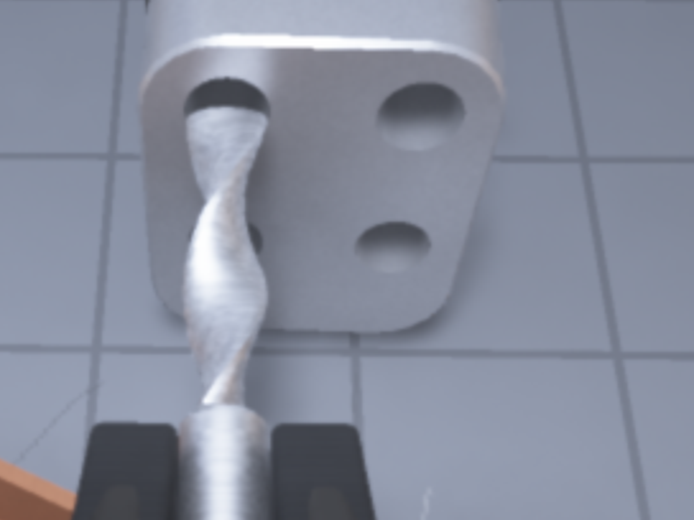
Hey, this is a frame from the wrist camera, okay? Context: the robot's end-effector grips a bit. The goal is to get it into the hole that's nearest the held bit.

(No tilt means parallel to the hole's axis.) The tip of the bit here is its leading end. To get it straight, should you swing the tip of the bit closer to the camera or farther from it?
farther
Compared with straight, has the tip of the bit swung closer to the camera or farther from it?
closer
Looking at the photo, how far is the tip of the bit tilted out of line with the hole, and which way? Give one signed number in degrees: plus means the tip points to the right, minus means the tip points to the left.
-3°
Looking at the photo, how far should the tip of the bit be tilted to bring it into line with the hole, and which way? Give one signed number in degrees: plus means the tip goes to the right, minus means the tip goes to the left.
3°
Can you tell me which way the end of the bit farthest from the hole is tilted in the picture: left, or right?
Right
